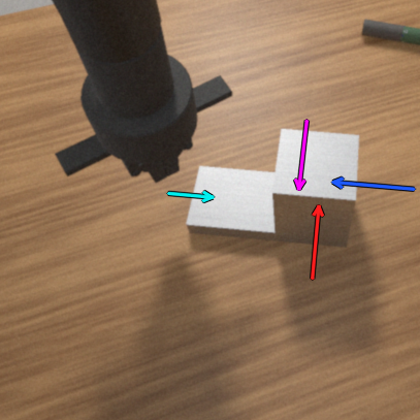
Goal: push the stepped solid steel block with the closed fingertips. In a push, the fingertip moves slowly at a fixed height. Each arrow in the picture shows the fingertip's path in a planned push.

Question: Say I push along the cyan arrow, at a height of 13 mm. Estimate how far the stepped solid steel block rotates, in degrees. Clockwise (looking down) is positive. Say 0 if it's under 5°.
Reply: 0
